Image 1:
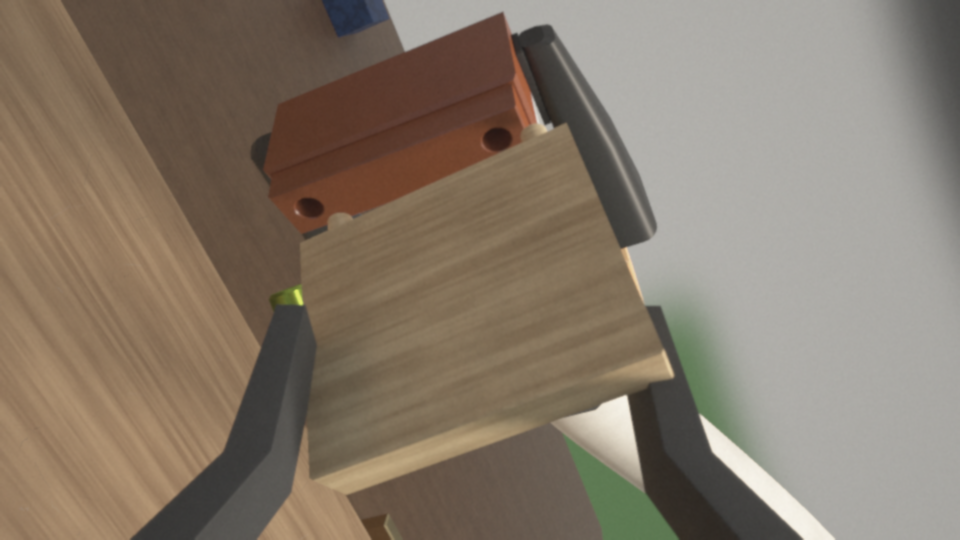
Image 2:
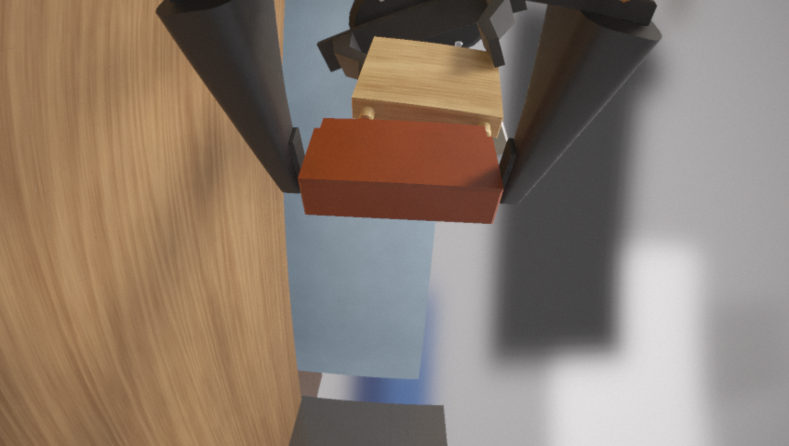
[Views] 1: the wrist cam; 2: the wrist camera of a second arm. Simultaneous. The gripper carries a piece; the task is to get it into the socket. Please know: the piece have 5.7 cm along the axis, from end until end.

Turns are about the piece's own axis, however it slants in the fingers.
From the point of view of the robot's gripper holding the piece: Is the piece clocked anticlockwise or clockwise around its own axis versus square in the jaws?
Anticlockwise

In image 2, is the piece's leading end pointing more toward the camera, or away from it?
Toward
